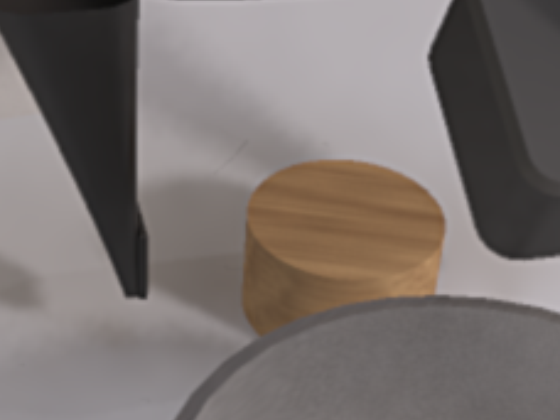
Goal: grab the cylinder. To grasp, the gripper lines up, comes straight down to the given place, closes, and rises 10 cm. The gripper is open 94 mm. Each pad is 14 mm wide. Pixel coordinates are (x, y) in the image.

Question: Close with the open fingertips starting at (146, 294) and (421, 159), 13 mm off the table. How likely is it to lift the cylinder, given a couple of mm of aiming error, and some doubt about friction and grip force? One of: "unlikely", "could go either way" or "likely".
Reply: could go either way
